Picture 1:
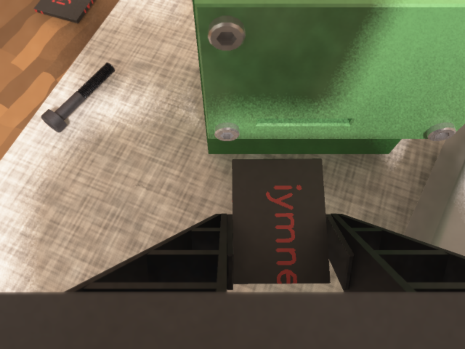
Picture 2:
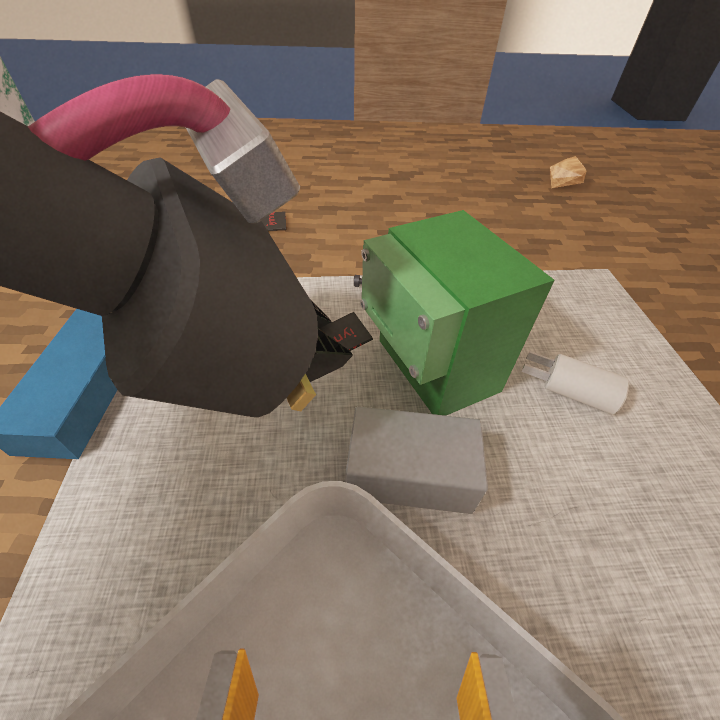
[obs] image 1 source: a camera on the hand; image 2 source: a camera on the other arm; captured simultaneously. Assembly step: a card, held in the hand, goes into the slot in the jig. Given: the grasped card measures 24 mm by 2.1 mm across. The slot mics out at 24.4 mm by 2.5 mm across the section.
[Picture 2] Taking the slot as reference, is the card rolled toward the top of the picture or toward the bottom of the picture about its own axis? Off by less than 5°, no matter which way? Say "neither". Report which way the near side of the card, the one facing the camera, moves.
neither

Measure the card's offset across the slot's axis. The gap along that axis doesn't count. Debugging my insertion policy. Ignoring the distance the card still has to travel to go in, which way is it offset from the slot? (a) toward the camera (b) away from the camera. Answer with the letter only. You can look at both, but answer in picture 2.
b

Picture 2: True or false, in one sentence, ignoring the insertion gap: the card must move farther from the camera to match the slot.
False, it must not move farther from the camera.

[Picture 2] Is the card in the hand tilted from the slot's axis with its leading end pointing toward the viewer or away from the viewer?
Toward

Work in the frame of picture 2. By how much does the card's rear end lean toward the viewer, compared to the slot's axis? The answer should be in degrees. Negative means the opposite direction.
-8

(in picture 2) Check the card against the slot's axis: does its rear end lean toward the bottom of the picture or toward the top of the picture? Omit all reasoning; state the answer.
Down

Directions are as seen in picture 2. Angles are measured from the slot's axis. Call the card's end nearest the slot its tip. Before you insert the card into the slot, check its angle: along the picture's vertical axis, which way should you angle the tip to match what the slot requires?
Down

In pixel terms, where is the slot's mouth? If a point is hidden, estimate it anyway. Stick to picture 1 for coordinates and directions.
(304, 122)

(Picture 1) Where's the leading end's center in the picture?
(276, 159)

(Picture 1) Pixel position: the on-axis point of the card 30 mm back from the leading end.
(280, 275)

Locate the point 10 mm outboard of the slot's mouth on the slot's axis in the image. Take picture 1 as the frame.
(307, 156)

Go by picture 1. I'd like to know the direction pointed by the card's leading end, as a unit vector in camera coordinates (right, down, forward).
[-0.01, -0.98, 0.22]

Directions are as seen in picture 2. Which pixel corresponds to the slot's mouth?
(381, 320)

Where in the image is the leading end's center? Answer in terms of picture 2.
(363, 325)

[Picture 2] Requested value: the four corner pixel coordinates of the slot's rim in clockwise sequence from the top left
(371, 306), (392, 333), (392, 336), (371, 309)

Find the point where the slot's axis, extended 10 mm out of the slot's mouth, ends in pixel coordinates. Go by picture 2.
(365, 325)

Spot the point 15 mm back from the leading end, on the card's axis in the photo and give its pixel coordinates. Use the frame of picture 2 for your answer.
(340, 336)

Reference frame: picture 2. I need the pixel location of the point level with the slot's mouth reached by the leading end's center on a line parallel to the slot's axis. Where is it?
(375, 321)

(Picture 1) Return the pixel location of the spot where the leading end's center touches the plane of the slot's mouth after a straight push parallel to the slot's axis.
(274, 134)
